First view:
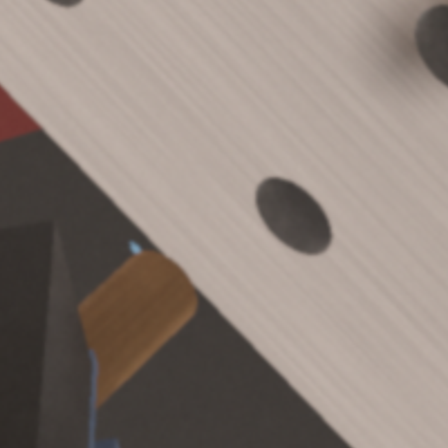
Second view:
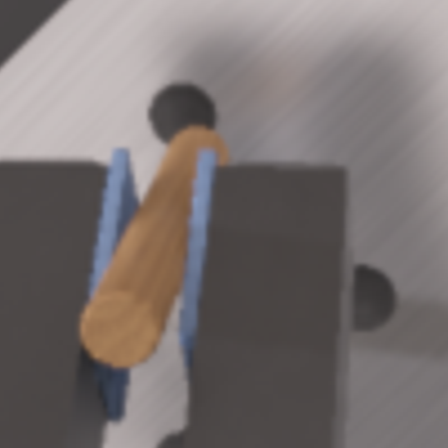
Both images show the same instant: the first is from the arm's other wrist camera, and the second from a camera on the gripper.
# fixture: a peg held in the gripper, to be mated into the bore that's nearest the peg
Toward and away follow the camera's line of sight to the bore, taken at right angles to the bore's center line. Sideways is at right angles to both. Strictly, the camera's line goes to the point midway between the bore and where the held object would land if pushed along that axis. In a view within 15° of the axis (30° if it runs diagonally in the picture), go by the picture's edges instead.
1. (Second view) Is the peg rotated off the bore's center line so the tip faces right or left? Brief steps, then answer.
Tip at (199, 156)
30 mm back along its center line: (140, 286)
If it were straight, that would be at (110, 254)
The difference has a component of 29.5 px right
At about 14.4 px/mm, that's 29.5 / 14.4 = 2.0 mm
Its rear end leans asin(2.0 / 30) = 4° that way, so its tip points left
Answer: Left

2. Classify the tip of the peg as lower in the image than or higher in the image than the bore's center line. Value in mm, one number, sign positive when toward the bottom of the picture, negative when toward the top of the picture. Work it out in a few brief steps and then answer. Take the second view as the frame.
Tip at (199, 156), bore at (182, 116)
Gap along the axis ≈ 13.0 mm
Pushed straight in, it lands at (228, 124)
Its miss has a component of 7.1 px toward the bottom of the picture
Scale that way ≈ 10.8 px/mm
Offset = 7.1 / 10.8 = 0.7 mm
Answer: 0.7

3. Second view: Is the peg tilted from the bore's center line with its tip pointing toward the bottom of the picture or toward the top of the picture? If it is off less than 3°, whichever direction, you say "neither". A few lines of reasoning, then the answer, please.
Tip at (199, 156)
30 mm back along its center line: (140, 286)
If it were straight, that would be at (110, 254)
The difference has a component of 31.5 px toward the bottom of the picture
At about 14.22 px/mm, that's 31.5 / 14.22 = 2.2 mm
Its rear end leans asin(2.2 / 30) = 4° that way, so its tip points toward the top of the picture
Answer: Up
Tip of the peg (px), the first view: (165, 283)
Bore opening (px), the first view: (293, 216)
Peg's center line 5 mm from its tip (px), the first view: (117, 328)
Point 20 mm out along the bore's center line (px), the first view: (102, 401)
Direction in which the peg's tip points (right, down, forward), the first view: [0.58, -0.50, 0.64]
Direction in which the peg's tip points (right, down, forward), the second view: [0.03, -0.22, 0.98]
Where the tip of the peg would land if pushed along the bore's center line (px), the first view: (287, 167)
